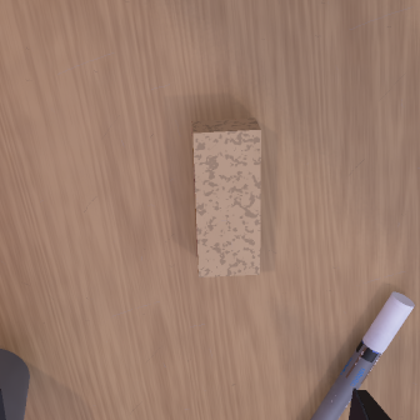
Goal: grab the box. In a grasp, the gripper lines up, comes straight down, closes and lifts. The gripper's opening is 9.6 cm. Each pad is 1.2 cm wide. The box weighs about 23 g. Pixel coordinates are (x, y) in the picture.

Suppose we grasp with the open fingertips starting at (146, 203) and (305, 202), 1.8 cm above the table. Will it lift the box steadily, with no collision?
Yes.
